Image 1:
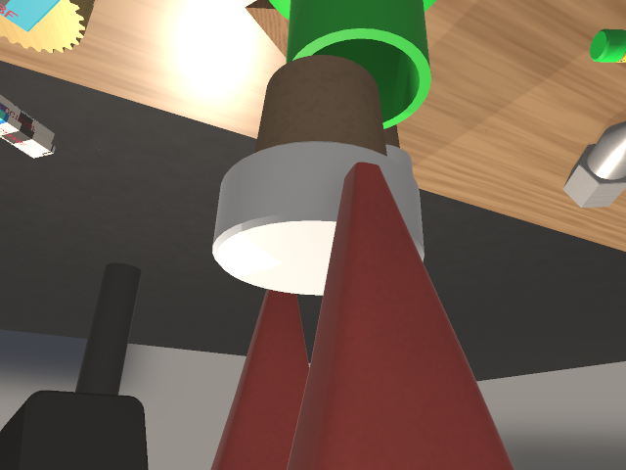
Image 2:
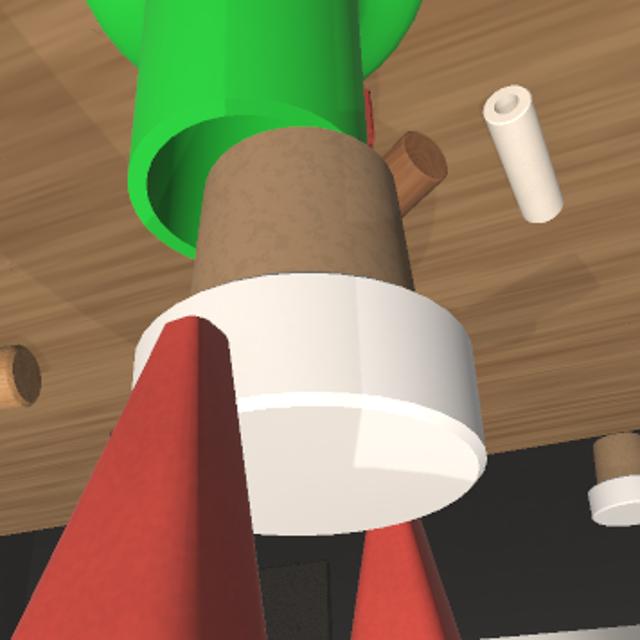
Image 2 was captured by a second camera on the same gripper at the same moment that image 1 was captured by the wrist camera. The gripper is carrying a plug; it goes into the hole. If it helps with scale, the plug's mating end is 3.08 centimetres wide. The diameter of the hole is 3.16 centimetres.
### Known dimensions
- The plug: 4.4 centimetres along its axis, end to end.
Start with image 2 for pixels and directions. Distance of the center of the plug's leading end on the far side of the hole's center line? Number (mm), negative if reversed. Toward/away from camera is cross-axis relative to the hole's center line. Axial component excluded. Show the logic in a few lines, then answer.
Image 2: leading end at (300, 201), hole at (250, 196)
Image 1: leading end at (322, 98), hole at (356, 88)
Let g be the gap along the axis, d the offset away from image 2's camera, and s the offset to the right in image 2
s ≈ 7.4 mm
In image 2 it looks 0.4 mm out along the axis: 0.74 g + 0.67 d - 0.03 s = 0.4
In image 1 it looks 2.0 mm out along the axis: 0.73 g - 0.39 d - 0.56 s = 2.0
Solving: g = 5.6 mm, d = -5.3 mm
Answer: -5.3

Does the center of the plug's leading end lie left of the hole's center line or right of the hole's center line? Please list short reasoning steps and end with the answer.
Leading end at (300, 201), hole at (250, 196)
Gap along the axis ≈ 5.6 mm
Pushed straight in, it lands at (299, 172)
Its miss has a component of 49.1 px right
Scale that way ≈ 6.62 px/mm
Offset = 49.1 / 6.62 = 7.4 mm
Answer: Right
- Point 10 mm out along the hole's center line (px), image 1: (357, 119)
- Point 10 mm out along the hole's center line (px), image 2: (250, 248)
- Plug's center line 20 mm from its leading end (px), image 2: (303, 317)
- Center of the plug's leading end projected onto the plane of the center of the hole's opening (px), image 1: (322, 81)
